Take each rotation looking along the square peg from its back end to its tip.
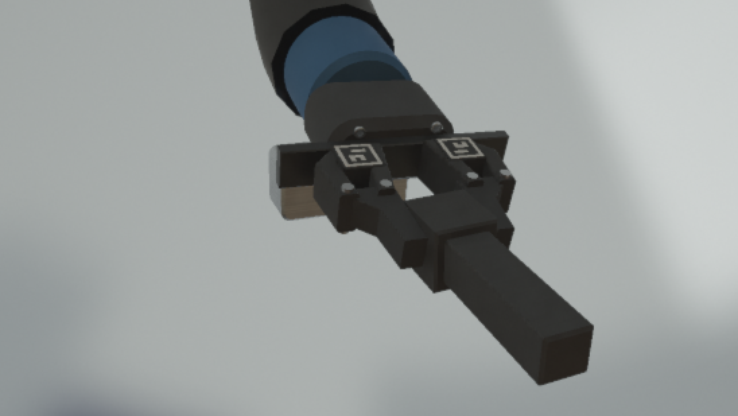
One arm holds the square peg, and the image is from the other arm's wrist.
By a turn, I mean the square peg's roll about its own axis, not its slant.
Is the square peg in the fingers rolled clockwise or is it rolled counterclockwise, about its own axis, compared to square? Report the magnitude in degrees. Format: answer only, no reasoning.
Clockwise, 4.8°
